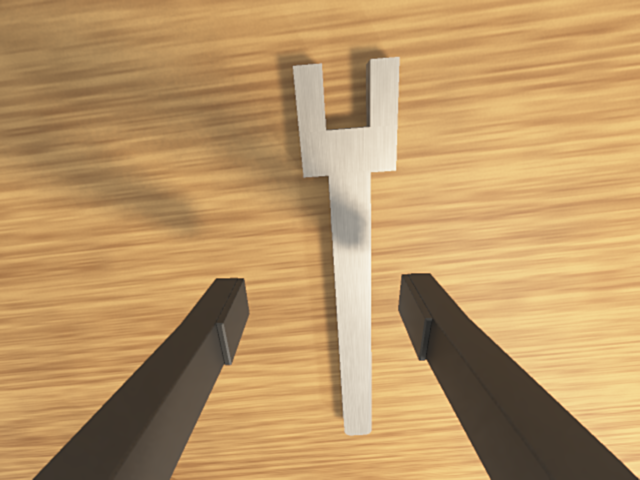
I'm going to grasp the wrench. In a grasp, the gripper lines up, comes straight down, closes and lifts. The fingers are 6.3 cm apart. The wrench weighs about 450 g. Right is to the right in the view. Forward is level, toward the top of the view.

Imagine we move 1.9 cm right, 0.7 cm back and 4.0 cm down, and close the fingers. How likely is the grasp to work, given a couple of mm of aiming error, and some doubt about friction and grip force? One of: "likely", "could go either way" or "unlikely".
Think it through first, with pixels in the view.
Open fingertips: [300, 264] and [413, 261]
Their height above the table: 0.3 cm
Way in: clear.
The fingers overlap it by 0.8 cm from their tips.
Width at the pads: 1.9 cm
Once gripped, the pads press on it head-on.
Weight: about 450 g
Center of mass: [352, 280], 1.0 cm horizontally from the middle of where it's gripped
The pads can hold that.
Answer: likely
